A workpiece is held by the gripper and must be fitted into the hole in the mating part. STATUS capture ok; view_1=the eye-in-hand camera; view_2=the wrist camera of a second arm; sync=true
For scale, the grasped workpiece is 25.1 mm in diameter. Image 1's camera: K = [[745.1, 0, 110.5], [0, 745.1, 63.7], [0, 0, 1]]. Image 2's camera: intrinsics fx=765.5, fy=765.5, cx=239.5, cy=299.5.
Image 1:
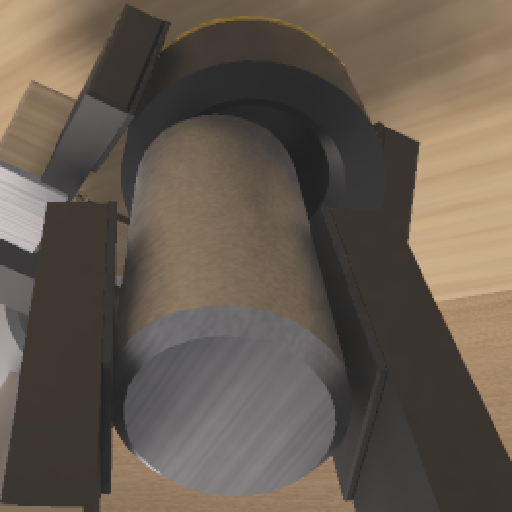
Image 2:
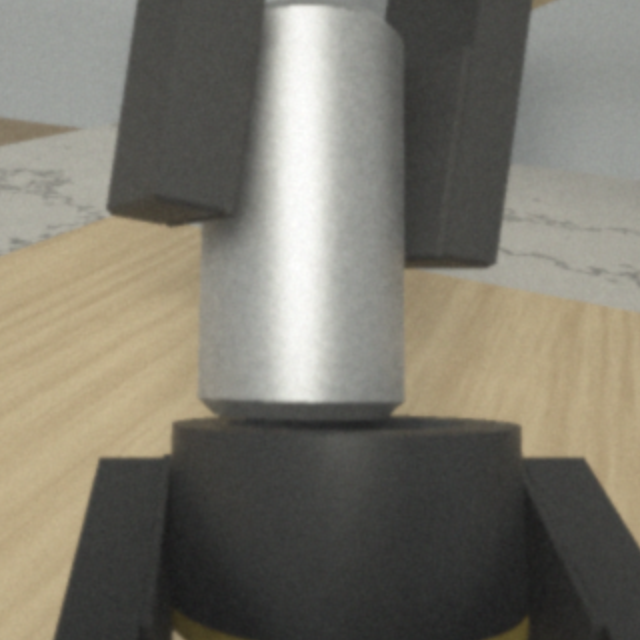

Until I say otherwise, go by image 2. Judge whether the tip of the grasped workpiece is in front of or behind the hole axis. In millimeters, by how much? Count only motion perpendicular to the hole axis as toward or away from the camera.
2.2 mm in front
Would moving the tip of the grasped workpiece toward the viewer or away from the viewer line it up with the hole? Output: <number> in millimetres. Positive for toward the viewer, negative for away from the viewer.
-2.2
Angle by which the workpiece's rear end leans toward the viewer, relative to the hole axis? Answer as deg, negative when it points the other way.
0
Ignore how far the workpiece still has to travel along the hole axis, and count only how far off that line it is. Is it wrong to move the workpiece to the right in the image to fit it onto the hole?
No
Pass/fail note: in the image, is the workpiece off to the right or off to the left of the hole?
Off to the left
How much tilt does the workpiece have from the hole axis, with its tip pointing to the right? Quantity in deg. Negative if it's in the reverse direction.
-1
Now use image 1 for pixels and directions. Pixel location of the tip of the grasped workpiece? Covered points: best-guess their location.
[215, 180]
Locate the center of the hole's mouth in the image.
[249, 182]
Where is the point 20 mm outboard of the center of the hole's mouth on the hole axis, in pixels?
[257, 256]
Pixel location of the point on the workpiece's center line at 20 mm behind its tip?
[219, 254]
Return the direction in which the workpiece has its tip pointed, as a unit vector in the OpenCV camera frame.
[0.10, -0.36, 0.93]
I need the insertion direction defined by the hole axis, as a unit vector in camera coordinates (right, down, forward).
[0.12, -0.36, 0.93]
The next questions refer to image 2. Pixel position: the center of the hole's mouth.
[341, 422]
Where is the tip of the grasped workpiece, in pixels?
[299, 415]
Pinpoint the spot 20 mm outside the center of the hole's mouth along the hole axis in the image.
[338, 262]
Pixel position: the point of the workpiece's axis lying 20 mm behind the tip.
[301, 253]
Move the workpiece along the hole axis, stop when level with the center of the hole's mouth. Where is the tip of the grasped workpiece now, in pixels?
[299, 423]
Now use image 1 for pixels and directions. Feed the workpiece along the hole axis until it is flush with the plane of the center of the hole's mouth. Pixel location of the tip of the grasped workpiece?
[215, 177]
